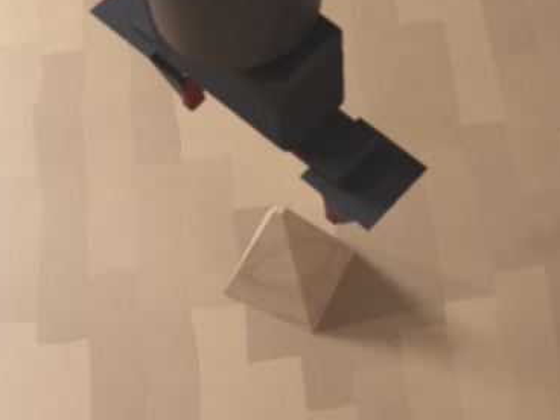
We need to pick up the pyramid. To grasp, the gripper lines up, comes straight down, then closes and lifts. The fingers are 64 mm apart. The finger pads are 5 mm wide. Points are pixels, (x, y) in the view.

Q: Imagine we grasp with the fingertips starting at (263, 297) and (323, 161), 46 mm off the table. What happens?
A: It's held firmly, and lifts cleanly.
